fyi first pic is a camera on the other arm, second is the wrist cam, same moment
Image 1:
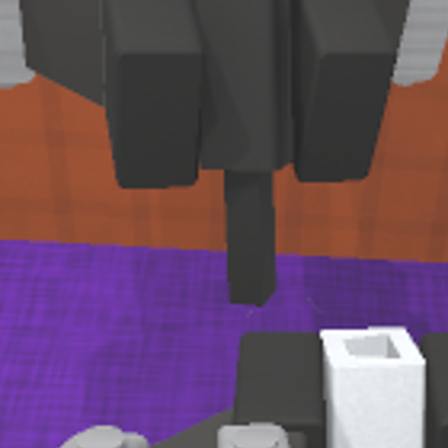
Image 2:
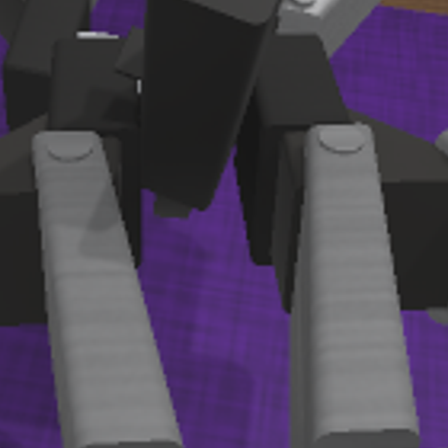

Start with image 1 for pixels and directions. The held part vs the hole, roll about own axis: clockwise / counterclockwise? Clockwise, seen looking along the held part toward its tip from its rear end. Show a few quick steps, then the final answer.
Across its tip, its midline runs from (234, 297) to (270, 299)
Matched to the hole, that would run from (233, 299) to (270, 298)
So it's rolled about 14° clockwise
Final answer: clockwise
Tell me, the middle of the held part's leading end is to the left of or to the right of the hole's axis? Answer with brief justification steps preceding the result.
Tip at (252, 298), hole at (370, 346)
Gap along the axis ≈ 1.9 mm
Pushed straight in, it lands at (252, 312)
Its miss has a component of 117.0 px left
Scale that way ≈ 7.86 px/mm
Offset = 117.0 / 7.86 = 14.9 mm
Final answer: left
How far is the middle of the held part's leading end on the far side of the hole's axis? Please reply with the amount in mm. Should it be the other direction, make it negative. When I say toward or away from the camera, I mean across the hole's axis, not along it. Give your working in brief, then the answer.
Image 1: tip at (252, 298), hole at (370, 346)
Image 2: tip at (179, 195), hole at (105, 79)
Let g be the gap along the axis, d the offset away from image 1's camera, and s the offset to the right in image 1
s ≈ -14.9 mm
In image 1 it looks 6.3 mm out along the axis: 0.96 g + 0.29 d + 0.02 s = 6.3
In image 2 it looks -17.4 mm out along the axis: 0.37 g - 0.9 d + 0.25 s = -17.4
Solving: g = 2.0 mm, d = 16.0 mm
Final answer: +16.0
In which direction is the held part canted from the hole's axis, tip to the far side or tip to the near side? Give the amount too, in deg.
0°
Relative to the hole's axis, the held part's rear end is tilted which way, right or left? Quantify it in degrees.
0°
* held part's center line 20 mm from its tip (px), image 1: (246, 146)
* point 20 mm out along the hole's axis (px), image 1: (371, 179)
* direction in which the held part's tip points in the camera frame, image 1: [-0.01, 0.94, 0.33]
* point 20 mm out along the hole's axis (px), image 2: (103, 25)
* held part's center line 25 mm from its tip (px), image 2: (189, 142)
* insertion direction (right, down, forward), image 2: [-0.06, 0.35, 0.93]
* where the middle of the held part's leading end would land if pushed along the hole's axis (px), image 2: (178, 199)
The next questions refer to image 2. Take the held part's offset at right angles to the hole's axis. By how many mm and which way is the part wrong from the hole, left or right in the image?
12.0 mm right
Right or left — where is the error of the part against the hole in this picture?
Right
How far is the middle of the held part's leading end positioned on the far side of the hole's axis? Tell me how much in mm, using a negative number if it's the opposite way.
-18.4
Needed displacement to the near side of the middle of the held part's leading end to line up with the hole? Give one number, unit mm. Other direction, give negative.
-18.4
